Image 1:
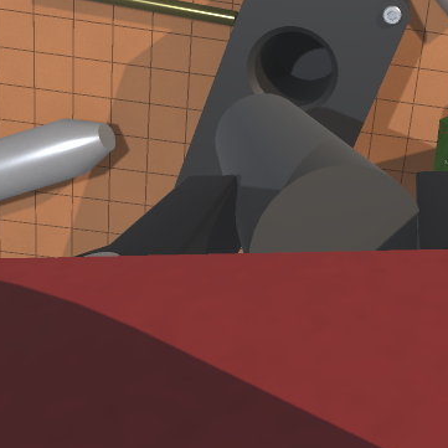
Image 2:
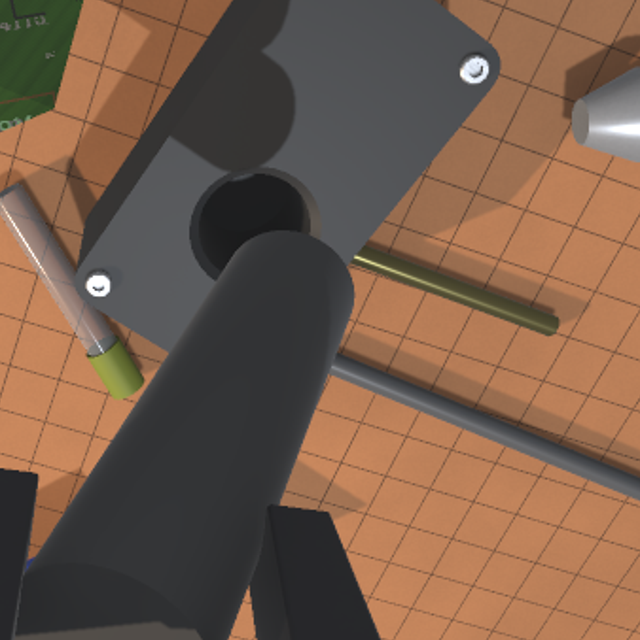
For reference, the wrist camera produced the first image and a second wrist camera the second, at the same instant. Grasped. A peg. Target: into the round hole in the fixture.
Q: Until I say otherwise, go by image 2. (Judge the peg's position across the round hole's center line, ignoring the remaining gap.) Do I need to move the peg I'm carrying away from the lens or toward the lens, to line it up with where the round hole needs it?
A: I need to move it away from the lens.
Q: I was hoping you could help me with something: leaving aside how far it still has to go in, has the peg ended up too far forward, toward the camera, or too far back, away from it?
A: forward
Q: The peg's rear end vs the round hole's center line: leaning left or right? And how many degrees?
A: Left, 21 degrees
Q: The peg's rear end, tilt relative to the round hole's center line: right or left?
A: Left
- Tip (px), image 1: (263, 138)
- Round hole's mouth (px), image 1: (292, 71)
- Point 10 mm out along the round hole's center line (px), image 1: (286, 79)
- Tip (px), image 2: (288, 291)
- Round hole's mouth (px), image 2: (255, 231)
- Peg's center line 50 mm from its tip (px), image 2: (198, 466)
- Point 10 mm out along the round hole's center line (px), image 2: (260, 247)
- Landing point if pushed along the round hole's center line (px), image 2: (259, 207)
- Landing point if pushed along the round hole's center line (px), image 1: (294, 87)
